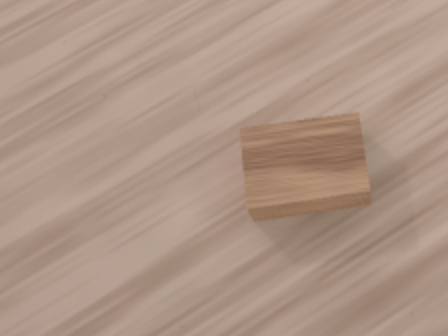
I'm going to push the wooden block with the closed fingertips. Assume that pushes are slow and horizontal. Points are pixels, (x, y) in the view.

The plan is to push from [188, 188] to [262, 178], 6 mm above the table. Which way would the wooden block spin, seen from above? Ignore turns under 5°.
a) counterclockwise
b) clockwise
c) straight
c
